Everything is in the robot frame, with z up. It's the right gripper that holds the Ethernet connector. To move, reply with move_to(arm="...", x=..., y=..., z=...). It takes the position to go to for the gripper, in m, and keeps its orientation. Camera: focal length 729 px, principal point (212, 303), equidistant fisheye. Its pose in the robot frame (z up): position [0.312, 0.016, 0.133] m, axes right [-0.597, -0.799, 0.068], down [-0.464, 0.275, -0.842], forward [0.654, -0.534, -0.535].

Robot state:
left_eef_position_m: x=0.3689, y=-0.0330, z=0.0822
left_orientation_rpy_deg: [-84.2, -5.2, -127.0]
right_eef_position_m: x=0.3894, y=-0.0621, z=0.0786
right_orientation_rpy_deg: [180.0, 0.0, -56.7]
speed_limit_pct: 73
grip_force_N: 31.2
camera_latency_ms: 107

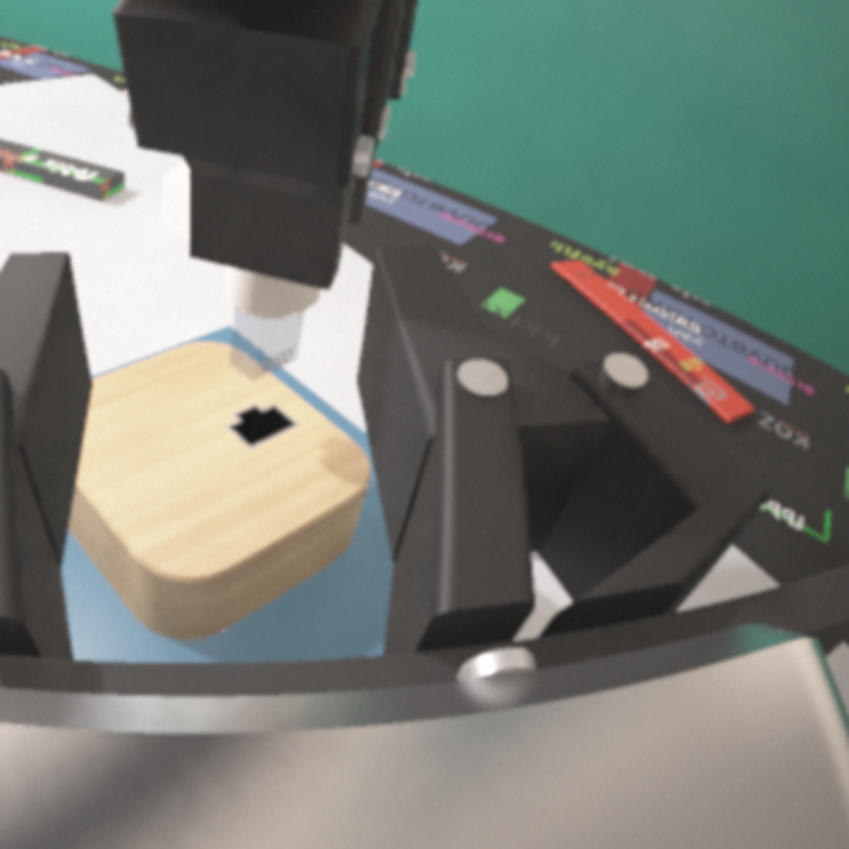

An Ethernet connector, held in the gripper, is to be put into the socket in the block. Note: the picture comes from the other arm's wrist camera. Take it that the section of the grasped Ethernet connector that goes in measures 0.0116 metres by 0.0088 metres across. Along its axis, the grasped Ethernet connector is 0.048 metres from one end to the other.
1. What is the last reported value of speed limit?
73%
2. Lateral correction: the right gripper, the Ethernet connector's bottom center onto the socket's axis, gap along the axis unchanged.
move_to(arm="right", x=0.3885, y=-0.0636, z=0.0786)
